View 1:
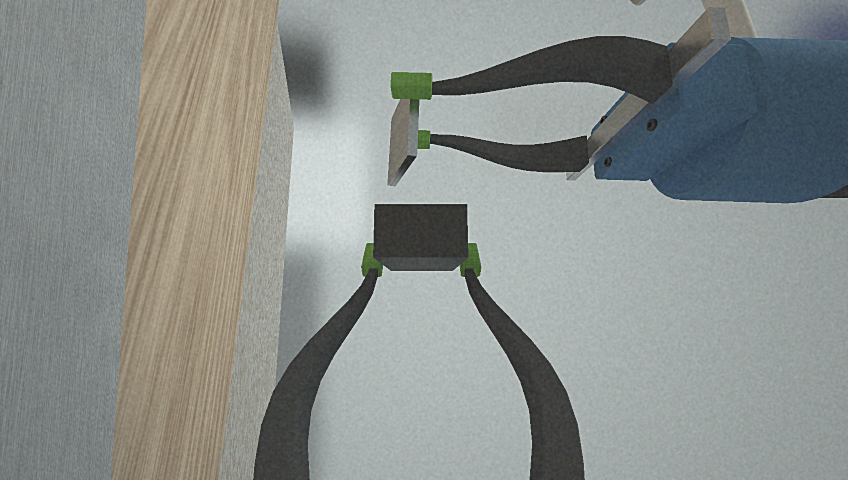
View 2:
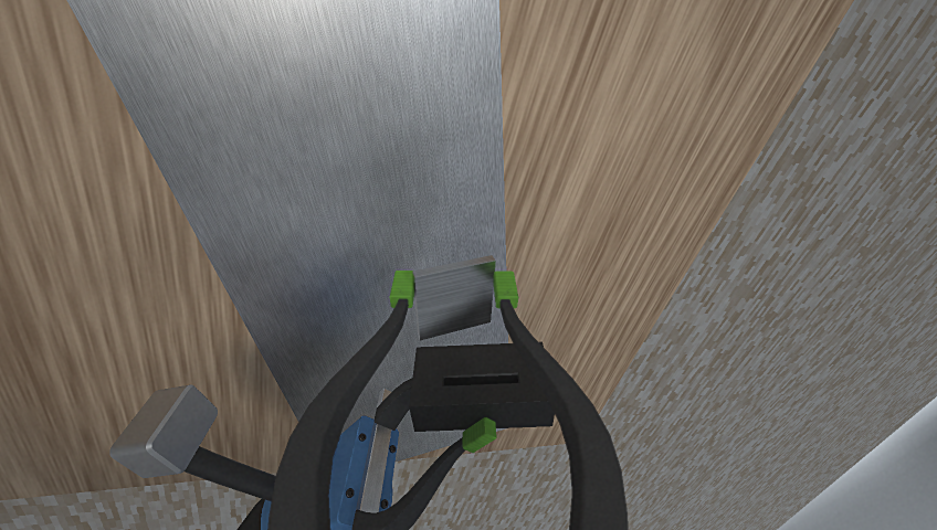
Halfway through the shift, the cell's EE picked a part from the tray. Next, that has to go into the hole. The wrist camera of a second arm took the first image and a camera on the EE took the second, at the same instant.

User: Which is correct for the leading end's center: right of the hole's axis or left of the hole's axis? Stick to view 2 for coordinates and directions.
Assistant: left
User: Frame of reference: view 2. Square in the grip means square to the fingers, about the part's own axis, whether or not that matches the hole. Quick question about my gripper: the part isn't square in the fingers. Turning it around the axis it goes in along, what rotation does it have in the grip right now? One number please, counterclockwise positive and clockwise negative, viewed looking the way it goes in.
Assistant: 19°
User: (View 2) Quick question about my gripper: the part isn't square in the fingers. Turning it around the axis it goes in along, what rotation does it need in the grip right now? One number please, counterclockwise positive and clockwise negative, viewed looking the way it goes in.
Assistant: -19°
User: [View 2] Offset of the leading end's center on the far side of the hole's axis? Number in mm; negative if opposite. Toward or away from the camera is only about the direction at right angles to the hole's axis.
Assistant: 14
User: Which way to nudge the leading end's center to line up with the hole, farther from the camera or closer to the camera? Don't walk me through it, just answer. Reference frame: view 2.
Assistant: closer
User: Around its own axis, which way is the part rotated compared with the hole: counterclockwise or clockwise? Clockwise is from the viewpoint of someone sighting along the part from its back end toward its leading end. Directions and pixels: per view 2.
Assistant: counterclockwise
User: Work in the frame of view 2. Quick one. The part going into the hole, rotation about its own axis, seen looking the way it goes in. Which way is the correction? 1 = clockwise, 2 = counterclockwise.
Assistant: 1
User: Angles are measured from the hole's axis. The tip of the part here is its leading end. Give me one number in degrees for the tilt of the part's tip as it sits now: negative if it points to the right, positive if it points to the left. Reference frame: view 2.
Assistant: +4°
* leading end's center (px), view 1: (400, 172)
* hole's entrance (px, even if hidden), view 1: (430, 222)
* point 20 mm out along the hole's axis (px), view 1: (430, 182)
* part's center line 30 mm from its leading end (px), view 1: (403, 114)
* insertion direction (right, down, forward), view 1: [0.00, 0.99, -0.16]
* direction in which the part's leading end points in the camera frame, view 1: [-0.03, 0.97, -0.23]
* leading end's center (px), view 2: (454, 328)
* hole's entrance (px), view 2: (480, 379)
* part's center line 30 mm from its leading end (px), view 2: (455, 279)
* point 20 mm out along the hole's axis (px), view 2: (479, 351)
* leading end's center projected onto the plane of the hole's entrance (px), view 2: (457, 357)
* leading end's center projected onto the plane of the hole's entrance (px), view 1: (400, 217)
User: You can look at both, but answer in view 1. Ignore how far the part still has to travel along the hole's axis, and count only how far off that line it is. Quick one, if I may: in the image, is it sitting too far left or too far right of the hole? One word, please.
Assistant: left
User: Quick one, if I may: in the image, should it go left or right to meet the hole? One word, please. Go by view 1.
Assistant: right
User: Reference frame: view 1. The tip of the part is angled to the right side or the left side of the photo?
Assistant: It is angled to the left side.
